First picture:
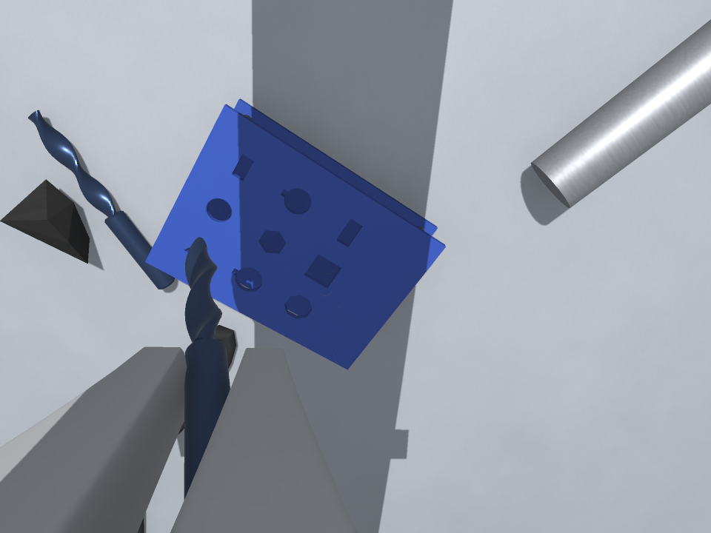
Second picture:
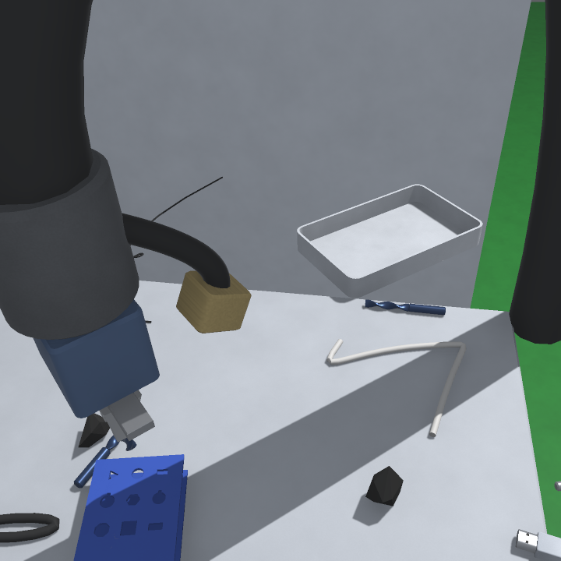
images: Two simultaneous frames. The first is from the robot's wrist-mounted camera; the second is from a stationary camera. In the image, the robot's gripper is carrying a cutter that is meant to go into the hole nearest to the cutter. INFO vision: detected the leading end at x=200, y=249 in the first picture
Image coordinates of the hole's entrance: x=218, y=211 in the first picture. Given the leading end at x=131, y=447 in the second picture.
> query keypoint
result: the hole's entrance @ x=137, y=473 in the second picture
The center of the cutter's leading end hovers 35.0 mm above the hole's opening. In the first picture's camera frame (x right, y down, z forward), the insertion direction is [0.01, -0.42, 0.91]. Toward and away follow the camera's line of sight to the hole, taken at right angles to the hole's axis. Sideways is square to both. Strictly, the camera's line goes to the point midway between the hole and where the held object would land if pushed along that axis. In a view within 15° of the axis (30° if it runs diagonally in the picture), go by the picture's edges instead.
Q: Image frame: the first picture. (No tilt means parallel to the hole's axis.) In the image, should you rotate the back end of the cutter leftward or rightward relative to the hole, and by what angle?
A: Leftward, 18°
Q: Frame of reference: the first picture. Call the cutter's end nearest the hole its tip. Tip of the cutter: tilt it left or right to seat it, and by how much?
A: Right by 18°
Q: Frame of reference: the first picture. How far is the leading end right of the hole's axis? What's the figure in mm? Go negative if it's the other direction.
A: 4.7
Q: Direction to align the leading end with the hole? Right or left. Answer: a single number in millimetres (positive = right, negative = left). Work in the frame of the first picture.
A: -4.7
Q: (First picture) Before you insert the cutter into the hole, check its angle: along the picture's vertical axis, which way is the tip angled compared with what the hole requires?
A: Up
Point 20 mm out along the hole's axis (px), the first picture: x=200, y=231
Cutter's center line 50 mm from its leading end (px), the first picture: x=207, y=381
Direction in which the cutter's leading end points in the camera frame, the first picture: [-0.29, -0.52, 0.80]
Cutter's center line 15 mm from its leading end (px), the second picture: x=127, y=440
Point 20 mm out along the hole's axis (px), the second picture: x=131, y=456
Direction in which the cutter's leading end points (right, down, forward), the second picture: [-0.03, 0.54, 0.84]
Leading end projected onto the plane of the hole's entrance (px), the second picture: x=140, y=477
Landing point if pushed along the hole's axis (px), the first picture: x=232, y=210
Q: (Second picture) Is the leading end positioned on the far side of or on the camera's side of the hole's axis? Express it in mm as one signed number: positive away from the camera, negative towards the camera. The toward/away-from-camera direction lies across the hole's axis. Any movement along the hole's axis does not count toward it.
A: -4.5
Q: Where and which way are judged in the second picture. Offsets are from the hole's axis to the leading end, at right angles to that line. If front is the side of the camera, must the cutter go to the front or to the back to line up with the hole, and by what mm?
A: To the back, 4.5 mm.
